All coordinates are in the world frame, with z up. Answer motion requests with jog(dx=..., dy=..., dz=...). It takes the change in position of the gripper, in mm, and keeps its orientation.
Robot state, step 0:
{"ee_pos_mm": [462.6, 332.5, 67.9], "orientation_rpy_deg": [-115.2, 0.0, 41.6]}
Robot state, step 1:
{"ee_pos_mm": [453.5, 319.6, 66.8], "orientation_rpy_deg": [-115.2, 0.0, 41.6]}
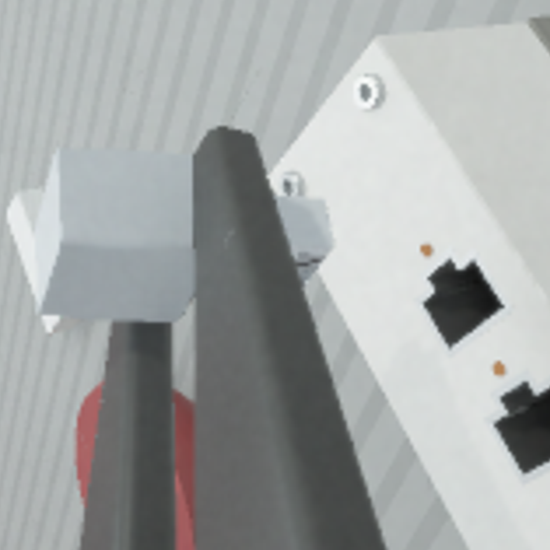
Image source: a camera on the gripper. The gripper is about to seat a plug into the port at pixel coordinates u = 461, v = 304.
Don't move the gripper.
jog(dx=0.0, dy=0.0, dz=0.0)
